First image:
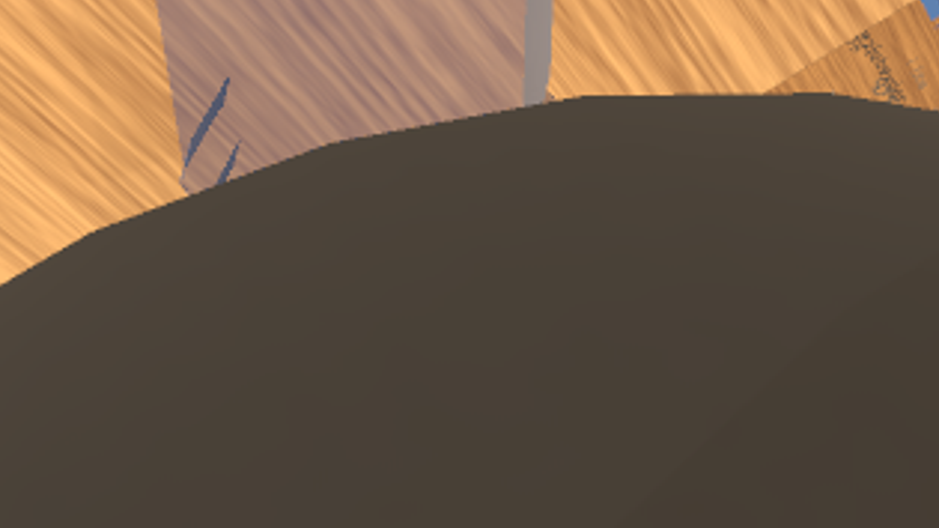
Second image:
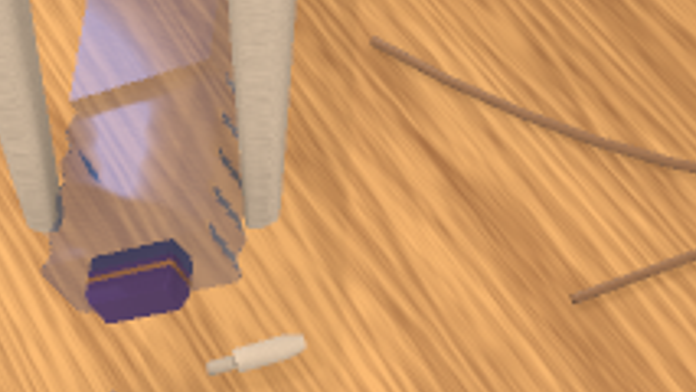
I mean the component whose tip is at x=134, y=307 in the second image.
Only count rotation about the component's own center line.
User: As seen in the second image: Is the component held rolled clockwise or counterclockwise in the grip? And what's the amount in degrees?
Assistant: Counterclockwise, 19 degrees
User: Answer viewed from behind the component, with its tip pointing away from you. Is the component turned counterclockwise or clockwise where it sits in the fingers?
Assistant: Clockwise
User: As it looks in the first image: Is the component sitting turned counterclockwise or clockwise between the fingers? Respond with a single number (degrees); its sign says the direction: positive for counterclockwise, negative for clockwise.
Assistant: -19
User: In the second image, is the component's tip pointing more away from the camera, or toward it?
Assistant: Toward
